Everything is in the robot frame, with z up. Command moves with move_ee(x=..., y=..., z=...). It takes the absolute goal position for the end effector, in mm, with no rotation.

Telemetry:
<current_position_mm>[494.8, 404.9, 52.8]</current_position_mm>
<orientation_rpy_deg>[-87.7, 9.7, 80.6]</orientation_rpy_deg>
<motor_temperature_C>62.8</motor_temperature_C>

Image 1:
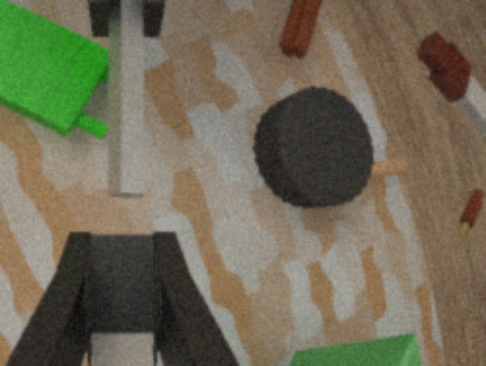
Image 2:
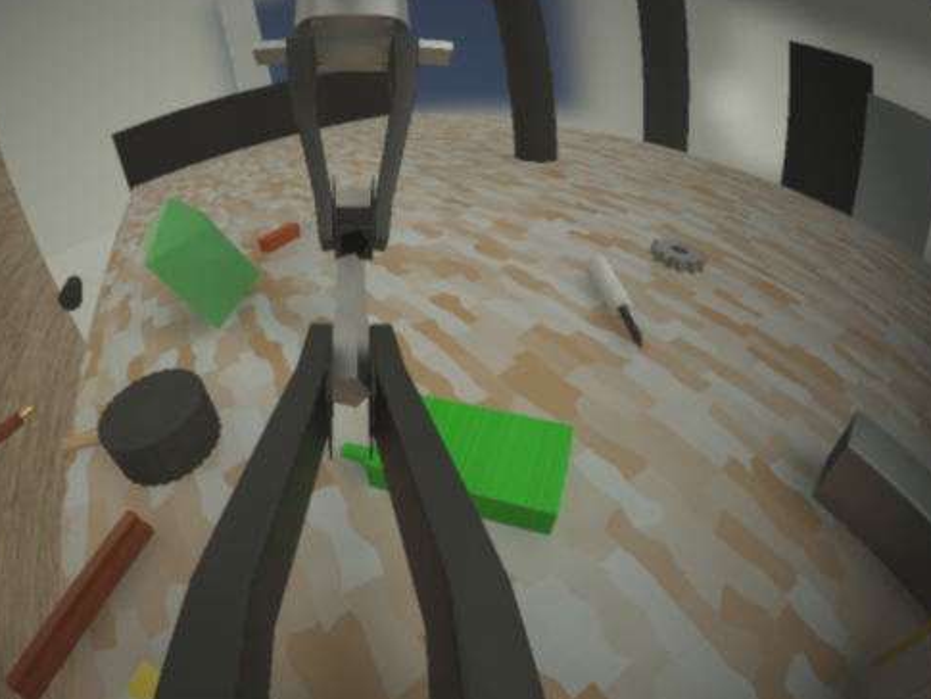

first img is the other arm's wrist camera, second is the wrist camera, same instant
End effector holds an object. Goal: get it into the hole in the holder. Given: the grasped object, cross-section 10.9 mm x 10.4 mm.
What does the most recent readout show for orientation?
[-87.7, 9.7, 80.6]
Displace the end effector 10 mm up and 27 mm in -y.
move_ee(x=494.8, y=377.9, z=62.8)
